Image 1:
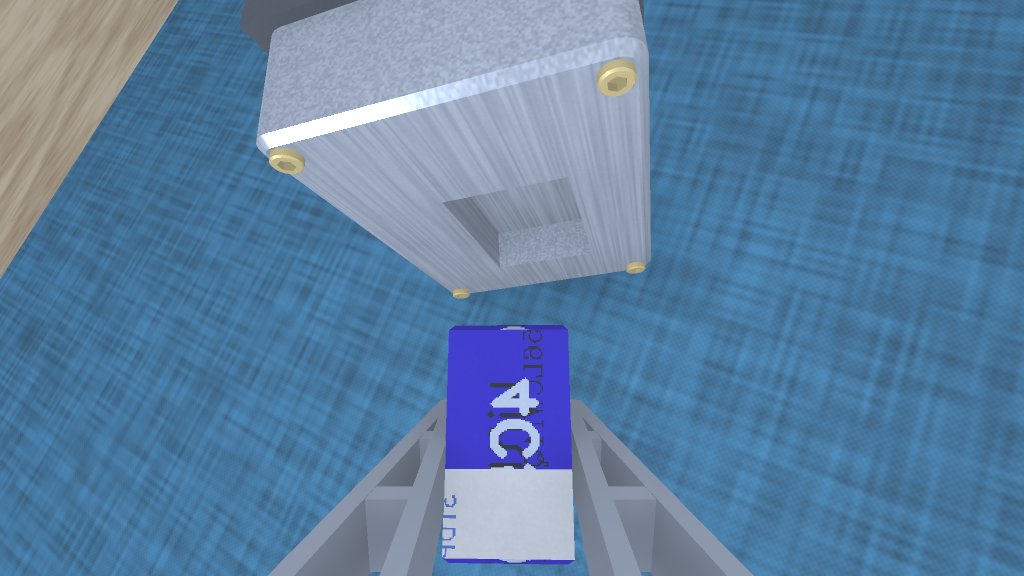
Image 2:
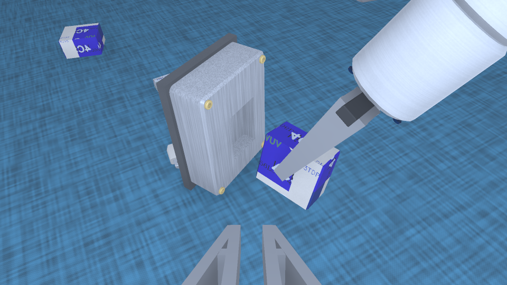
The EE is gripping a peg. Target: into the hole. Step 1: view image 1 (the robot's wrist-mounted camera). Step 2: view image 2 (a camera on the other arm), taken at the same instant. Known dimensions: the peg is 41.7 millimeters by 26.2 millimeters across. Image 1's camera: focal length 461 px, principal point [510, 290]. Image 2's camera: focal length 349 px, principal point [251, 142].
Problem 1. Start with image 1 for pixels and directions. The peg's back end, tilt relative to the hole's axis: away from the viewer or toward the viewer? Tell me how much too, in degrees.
5 degrees away
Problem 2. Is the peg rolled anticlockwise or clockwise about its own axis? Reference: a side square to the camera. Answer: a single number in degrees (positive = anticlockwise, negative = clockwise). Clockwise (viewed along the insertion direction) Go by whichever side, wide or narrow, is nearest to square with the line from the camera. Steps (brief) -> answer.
Across its leading end, its midline runs from [466, 337] to [556, 336]
Square to the camera, that would run from [466, 336] to [556, 336]
So it's rolled about 2° anticlockwise
Answer: +2
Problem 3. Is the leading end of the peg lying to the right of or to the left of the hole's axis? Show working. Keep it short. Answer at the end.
Leading end at [511, 336], hole at [527, 231]
Gap along the axis ≈ 29.2 mm
Pushed straight in, it lands at [506, 236]
Its miss has a component of 21.5 px to the left
Scale that way ≈ 3.55 px/mm
Offset = 21.5 / 3.55 = 6.1 mm
Answer: left
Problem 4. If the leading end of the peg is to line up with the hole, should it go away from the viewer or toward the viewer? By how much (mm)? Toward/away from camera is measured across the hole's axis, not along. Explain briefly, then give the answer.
Image 1: leading end at [511, 336], hole at [527, 231]
Image 2: leading end at [269, 148], hole at [243, 129]
Let g be the gap along the axis, d the offset away from image 1's camera, and s the offset to the right in image 1
s ≈ -6.0 mm
In image 1 it looks 27.3 mm out along the axis: 0.9 g + 0.44 d + 0.01 s = 27.3
In image 2 it looks 5.5 mm across the axis (down is positive): 0.82 d - 0.58 s = 5.5
Solving: g = 29.2 mm, d = 2.5 mm
Answer: 2.5 mm toward
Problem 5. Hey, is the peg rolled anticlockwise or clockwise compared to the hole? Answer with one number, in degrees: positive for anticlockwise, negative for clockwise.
-14
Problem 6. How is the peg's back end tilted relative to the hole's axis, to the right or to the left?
left
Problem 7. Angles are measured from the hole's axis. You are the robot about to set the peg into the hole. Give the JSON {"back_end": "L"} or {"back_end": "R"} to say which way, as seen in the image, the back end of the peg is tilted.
{"back_end": "L"}
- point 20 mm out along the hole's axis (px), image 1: [532, 299]
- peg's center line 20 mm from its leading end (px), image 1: [511, 415]
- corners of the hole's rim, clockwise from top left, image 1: [442, 202], [567, 177], [592, 252], [500, 267]
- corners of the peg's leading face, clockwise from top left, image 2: [266, 133], [284, 122], [273, 161], [256, 174]
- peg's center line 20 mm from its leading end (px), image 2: [291, 161]
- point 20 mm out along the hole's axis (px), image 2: [264, 138]
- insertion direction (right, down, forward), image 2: [-0.83, -0.37, 0.42]
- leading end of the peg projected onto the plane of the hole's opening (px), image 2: [239, 135]
